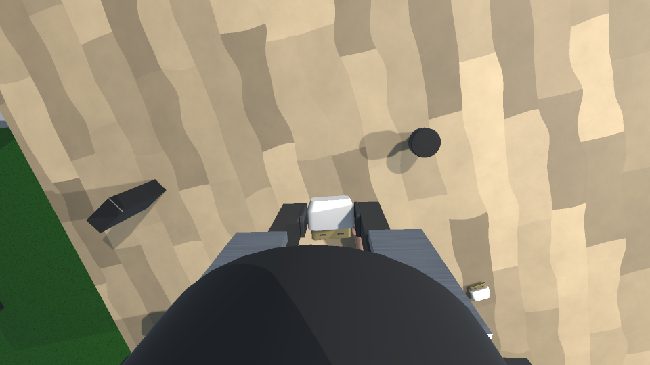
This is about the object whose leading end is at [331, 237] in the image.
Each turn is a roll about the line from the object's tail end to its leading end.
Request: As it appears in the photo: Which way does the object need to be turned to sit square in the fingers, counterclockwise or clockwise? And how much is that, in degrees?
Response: clockwise, 7.6°
